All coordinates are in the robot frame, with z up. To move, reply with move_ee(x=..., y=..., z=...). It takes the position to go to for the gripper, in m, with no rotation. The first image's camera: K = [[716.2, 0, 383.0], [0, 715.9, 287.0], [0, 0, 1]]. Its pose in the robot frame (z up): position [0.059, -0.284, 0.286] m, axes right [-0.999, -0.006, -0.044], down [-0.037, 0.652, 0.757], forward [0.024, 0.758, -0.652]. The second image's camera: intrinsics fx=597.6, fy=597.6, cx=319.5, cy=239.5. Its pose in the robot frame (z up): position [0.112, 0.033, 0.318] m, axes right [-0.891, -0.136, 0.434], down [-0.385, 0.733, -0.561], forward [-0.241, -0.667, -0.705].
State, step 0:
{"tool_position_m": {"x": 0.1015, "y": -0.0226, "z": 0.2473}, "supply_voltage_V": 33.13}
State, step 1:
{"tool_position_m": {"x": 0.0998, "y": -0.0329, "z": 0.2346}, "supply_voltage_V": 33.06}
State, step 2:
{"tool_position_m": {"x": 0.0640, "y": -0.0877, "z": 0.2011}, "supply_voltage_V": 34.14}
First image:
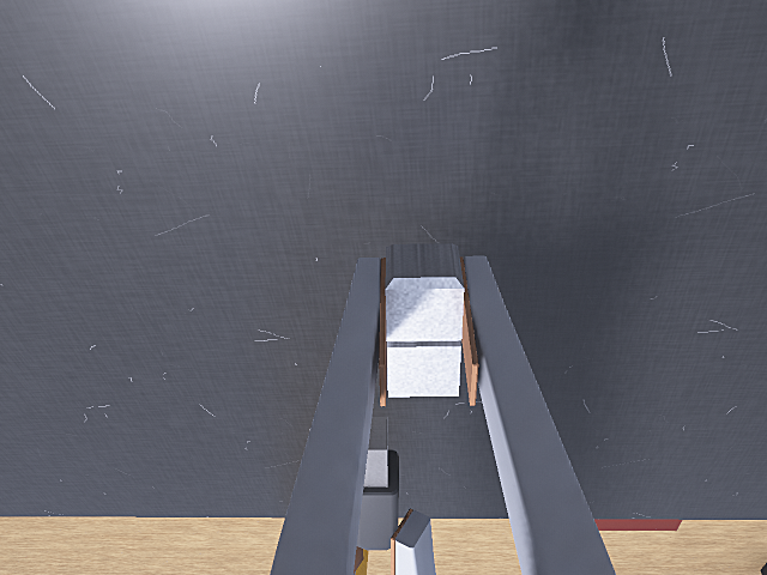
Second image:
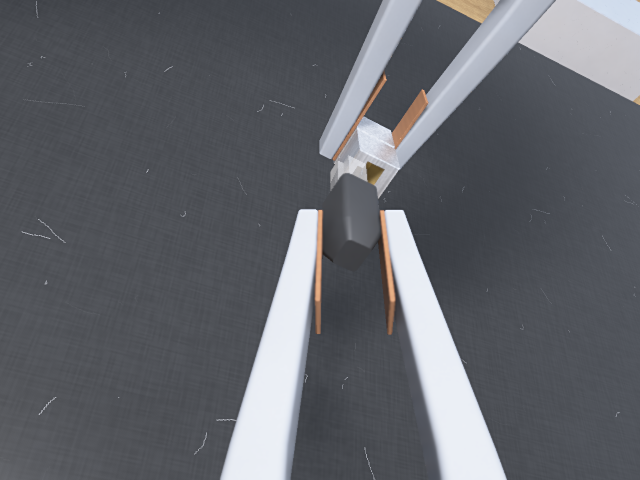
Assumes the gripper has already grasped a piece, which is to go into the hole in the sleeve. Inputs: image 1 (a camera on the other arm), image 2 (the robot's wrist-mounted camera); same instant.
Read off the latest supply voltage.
34.14 V
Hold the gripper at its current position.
move_ee(x=0.0640, y=-0.0877, z=0.2011)
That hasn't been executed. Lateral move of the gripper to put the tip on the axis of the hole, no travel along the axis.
move_ee(x=0.0519, y=-0.0866, z=0.1951)
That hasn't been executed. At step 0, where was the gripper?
{"x": 0.1015, "y": -0.0226, "z": 0.2473}
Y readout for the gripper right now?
-0.0877
